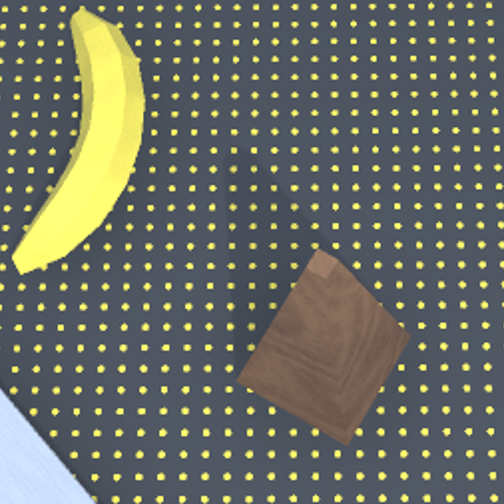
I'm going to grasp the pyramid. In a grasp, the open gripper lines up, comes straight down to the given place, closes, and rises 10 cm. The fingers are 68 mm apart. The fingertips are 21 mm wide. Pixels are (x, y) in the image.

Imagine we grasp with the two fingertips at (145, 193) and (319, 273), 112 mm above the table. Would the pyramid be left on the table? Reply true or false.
true
